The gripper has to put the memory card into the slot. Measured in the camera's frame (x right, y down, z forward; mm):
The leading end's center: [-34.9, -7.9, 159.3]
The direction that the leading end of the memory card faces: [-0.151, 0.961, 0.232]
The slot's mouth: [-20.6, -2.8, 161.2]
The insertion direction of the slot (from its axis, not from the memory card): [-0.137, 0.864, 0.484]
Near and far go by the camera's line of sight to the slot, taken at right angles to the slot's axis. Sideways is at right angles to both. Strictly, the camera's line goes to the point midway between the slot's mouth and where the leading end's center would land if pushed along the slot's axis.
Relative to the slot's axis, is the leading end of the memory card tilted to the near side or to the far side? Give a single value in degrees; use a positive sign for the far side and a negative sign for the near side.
-15
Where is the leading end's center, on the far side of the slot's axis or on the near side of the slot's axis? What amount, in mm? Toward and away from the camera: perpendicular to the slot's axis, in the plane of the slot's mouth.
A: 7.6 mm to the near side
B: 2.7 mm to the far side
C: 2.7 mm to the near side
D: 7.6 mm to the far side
B
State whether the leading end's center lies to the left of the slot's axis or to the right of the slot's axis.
Left
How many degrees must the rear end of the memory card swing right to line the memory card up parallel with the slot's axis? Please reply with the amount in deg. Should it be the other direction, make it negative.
-3
